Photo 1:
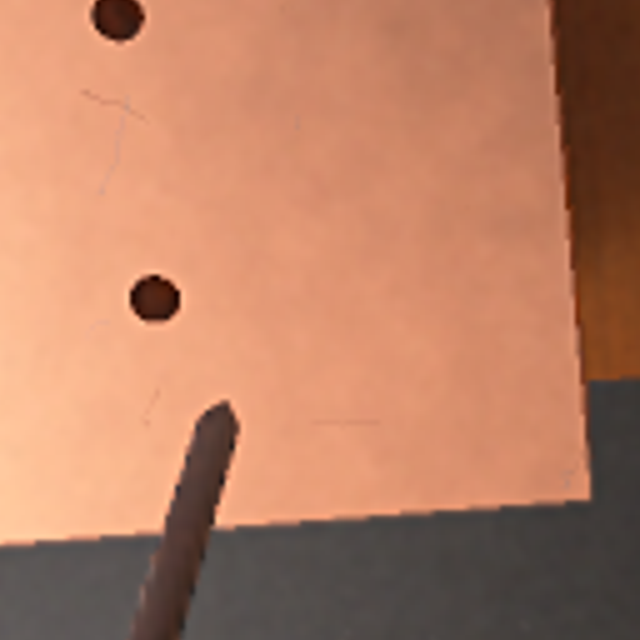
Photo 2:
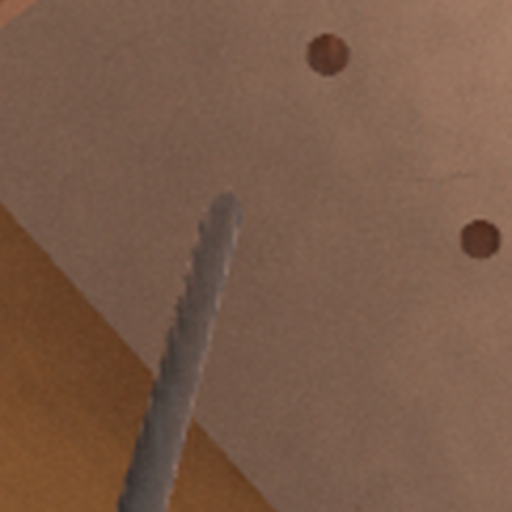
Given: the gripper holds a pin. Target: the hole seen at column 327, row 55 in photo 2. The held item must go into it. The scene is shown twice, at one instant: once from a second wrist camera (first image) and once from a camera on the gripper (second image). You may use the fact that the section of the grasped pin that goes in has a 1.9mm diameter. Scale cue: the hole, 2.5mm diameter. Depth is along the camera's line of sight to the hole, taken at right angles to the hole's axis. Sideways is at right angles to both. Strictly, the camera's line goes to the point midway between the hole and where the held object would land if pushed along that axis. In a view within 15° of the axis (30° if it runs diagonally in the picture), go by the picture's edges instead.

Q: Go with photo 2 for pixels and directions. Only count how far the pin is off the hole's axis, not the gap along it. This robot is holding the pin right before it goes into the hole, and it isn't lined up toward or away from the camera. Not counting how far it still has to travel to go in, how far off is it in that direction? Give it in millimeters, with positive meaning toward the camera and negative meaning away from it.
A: -3.5 mm
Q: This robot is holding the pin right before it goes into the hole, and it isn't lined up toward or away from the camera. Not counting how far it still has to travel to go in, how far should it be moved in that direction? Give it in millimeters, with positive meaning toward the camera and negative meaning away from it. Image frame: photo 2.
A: +3.5 mm
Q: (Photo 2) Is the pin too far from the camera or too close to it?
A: Too far from the camera, by 3.5 mm.
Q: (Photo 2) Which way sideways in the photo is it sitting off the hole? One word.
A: left
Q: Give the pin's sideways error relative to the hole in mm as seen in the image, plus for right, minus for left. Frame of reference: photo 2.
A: -3.6 mm
